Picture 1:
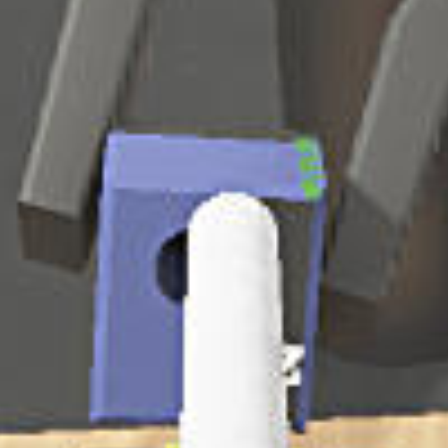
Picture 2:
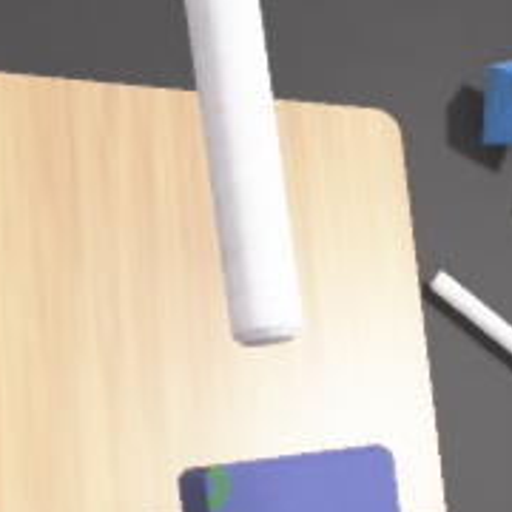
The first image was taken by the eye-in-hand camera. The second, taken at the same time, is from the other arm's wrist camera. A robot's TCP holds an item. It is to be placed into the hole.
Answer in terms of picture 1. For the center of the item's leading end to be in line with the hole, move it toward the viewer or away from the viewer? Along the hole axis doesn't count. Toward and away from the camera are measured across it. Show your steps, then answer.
Picture 1: leading end at (233, 231), hole at (196, 269)
Picture 2: leading end at (268, 341), hole at (292, 454)
Let g be the gap along the axis, d the offset away from picture 1's camera, and s the offset to the right in picture 1
s ≈ 3.4 mm
In picture 1 it looks -3.3 mm out along the axis: 0.3 g + 0.95 d - 0.02 s = -3.3
In picture 2 it looks 12.2 mm out along the axis: 1.0 g = 12.2
Solving: g = 12.2 mm, d = -7.3 mm
Answer: away
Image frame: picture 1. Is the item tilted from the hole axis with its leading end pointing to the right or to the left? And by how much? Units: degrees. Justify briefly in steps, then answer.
Leading end at (233, 231)
30 mm back along its center line: (234, 371)
If it were straight, that would be at (239, 346)
The difference has a component of 5.2 px to the left
At about 13.17 px/mm, that's 5.2 / 13.17 = 0.4 mm
Its rear end leans asin(0.4 / 30) = 1° that way, so its leading end points to the right
Answer: 1° right
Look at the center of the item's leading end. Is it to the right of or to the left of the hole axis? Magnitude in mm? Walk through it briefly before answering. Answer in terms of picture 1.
Leading end at (233, 231), hole at (196, 269)
Gap along the axis ≈ 12.2 mm
Pushed straight in, it lands at (231, 193)
Its miss has a component of 36.3 px to the right
Scale that way ≈ 10.75 px/mm
Offset = 36.3 / 10.75 = 3.4 mm
Answer: 3.4 mm right
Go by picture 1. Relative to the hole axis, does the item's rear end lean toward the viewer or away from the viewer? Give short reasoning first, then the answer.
Leading end at (233, 231)
30 mm back along its center line: (234, 371)
If it were straight, that would be at (239, 346)
The difference has a component of 25.9 px away from the viewer
At about 12.41 px/mm, that's 25.9 / 12.41 = 2.1 mm
Its rear end leans asin(2.1 / 30) = 4° that way, so its leading end points toward the viewer
Answer: away
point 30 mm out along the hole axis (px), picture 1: (196, 381)
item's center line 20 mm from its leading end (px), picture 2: (242, 153)
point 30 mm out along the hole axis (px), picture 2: (258, 186)
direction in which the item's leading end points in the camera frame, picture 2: [0.14, 0.99, 0.02]
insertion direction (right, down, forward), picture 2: [0.13, 0.99, 0.09]
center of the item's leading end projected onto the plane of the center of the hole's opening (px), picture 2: (283, 455)
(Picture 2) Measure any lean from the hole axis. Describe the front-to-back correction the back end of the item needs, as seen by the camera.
Leaning toward the camera
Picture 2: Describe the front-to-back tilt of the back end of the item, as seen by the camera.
Leaning away from the camera
